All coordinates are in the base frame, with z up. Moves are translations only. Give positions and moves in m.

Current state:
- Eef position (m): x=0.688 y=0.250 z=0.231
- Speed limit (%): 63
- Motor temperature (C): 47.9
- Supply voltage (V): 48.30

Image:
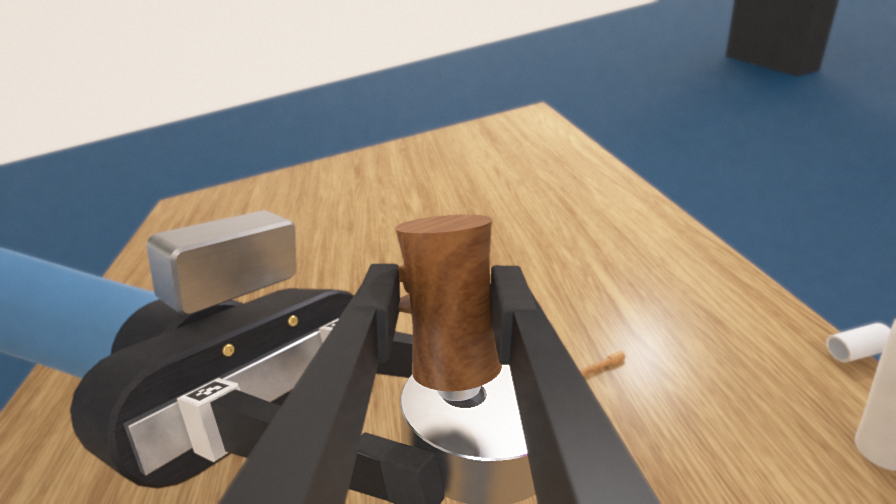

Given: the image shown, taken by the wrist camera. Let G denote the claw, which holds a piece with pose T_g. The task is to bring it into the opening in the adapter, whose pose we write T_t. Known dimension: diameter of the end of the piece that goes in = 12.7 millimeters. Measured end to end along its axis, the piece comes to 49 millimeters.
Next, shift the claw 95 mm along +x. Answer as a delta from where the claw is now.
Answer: x=0.095 y=0.000 z=0.000

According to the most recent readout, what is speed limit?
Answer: 63%
